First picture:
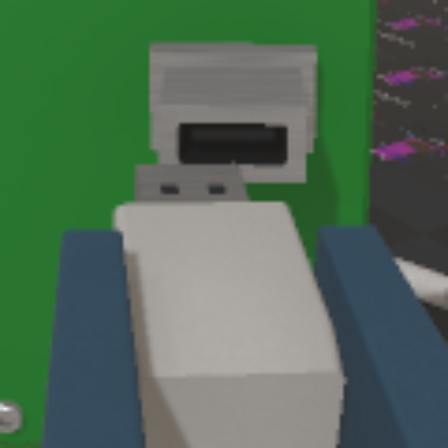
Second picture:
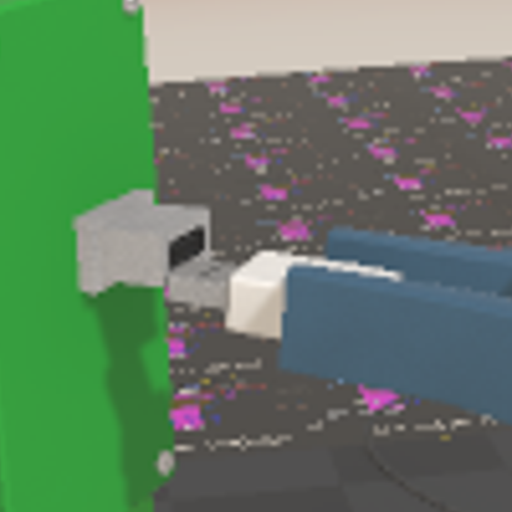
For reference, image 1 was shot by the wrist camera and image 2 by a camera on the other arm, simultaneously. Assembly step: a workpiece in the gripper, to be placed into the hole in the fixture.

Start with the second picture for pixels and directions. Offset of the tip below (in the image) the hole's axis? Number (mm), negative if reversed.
5.6

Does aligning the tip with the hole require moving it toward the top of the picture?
Yes

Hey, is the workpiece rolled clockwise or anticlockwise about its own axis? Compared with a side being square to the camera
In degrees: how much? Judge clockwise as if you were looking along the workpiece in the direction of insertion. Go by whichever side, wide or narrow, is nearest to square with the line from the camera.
Unclear from this view: probably between 4.0° clockwise and 31.0° anticlockwise. I'd look again from closer, or from another side.

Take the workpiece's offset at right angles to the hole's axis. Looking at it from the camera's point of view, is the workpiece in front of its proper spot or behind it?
front

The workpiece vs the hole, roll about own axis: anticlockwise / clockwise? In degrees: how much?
Clockwise, 3.0°

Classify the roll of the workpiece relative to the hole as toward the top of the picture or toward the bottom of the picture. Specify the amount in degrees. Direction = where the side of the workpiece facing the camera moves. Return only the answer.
Up, 3.0°

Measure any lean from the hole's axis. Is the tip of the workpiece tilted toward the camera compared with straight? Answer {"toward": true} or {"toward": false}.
{"toward": true}

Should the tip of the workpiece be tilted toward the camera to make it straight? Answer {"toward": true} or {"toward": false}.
{"toward": false}

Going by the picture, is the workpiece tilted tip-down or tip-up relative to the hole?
tip-up

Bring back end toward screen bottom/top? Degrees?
Toward screen top, 2.2°

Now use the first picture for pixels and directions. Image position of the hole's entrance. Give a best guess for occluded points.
[232, 144]

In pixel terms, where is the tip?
[186, 179]

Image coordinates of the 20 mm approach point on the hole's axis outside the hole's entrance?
[232, 227]

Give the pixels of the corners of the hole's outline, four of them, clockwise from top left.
[177, 122], [287, 124], [286, 165], [178, 163]

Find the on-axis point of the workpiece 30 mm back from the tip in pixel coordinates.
[225, 354]

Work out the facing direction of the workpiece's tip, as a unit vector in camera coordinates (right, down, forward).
[-0.09, -0.34, 0.93]

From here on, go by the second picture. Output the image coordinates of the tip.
[179, 278]

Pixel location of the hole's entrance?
[186, 247]

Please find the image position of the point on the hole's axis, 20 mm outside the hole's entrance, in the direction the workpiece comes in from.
[287, 258]

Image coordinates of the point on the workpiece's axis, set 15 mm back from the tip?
[260, 291]

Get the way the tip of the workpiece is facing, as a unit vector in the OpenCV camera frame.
[-0.88, -0.16, 0.44]

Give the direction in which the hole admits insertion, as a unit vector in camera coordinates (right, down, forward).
[-0.79, -0.11, 0.60]

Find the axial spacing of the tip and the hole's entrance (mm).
1.3 mm

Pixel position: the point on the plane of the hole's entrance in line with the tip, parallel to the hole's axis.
[172, 277]

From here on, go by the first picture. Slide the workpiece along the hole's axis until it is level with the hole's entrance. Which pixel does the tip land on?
[186, 174]

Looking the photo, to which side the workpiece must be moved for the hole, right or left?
Right

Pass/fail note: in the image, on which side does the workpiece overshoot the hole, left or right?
Left
